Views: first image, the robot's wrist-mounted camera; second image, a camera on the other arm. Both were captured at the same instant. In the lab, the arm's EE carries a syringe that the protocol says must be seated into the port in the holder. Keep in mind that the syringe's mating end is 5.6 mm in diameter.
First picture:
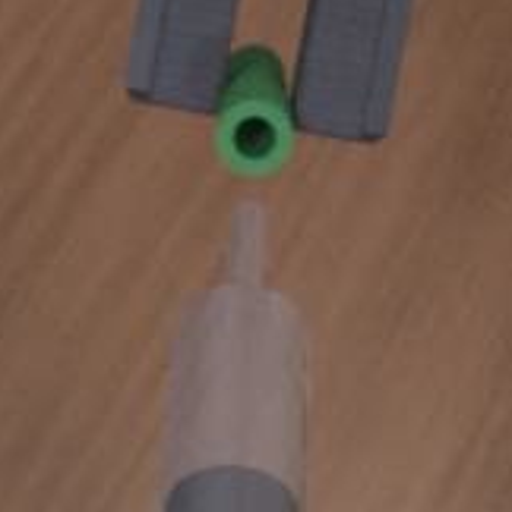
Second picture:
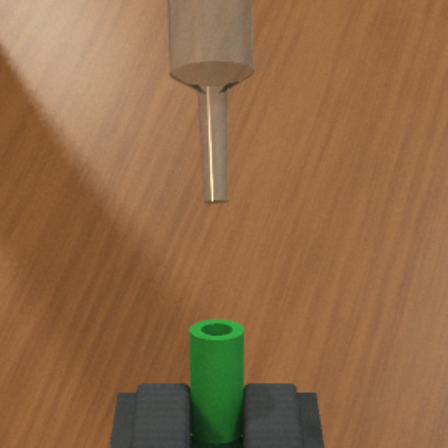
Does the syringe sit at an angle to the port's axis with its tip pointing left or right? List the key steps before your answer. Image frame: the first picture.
Tip at [249, 214]
30 mm back along its center line: [240, 373]
If it were straight, that would be at [250, 285]
The difference has a component of 9.5 px left
At about 9.01 px/mm, that's 9.5 / 9.01 = 1.1 mm
Its rear end leans asin(1.1 / 30) = 2° that way, so its tip points right
Answer: Right
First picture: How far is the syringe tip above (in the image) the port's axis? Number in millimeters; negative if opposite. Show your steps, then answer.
Tip at [249, 214], port at [254, 138]
Gap along the axis ≈ 23.4 mm
Pushed straight in, it lands at [249, 171]
Its miss has a component of 33.3 px toward the bottom of the picture
Scale that way ≈ 7.16 px/mm
Offset = 33.3 / 7.16 = 4.7 mm
Answer: -4.7
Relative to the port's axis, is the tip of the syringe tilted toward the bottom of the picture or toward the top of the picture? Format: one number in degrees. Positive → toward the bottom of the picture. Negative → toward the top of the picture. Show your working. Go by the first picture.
Tip at [249, 214]
30 mm back along its center line: [240, 373]
If it were straight, that would be at [250, 285]
The difference has a component of 94.6 px toward the bottom of the picture
At about 8.49 px/mm, that's 94.6 / 8.49 = 11.1 mm
Its rear end leans asin(11.1 / 30) = 22° that way, so its tip points toward the top of the picture
Answer: -22
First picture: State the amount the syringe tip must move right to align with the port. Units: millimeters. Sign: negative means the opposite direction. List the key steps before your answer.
Tip at [249, 214], port at [254, 138]
Gap along the axis ≈ 23.4 mm
Pushed straight in, it lands at [249, 171]
Its miss has a component of 5.1 px left
Scale that way ≈ 7.32 px/mm
Offset = 5.1 / 7.32 = 0.7 mm
Answer: 0.7
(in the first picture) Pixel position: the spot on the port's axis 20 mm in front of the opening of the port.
[255, 172]
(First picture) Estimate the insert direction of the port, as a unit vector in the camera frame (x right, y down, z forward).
[0.02, -0.35, 0.94]
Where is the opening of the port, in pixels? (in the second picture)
[216, 329]
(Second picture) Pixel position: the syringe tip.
[216, 202]
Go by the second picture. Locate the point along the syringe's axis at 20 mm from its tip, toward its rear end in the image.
[212, 93]
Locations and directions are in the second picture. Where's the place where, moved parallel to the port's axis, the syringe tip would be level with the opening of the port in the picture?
[216, 320]
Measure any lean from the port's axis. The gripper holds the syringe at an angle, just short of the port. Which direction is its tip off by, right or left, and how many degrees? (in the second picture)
Right, 2 degrees
